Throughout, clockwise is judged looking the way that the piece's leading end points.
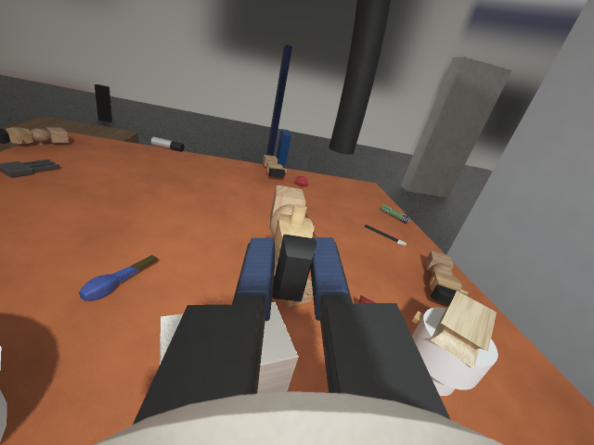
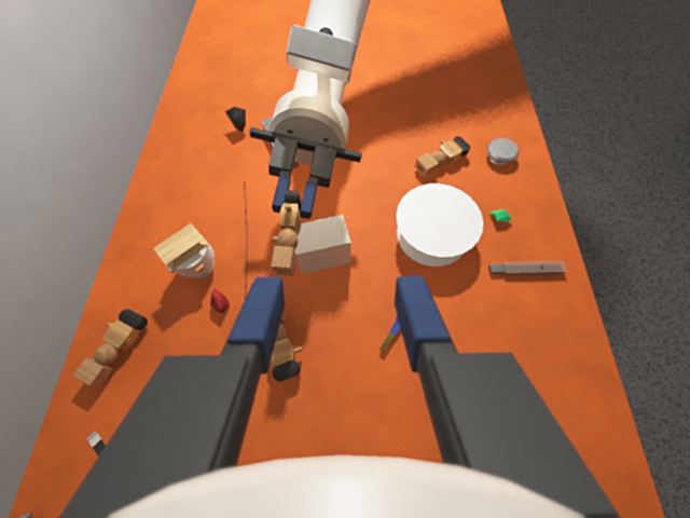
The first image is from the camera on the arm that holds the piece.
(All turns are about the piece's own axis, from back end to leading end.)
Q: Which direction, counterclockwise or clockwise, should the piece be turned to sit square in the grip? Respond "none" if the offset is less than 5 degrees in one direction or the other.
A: Counterclockwise
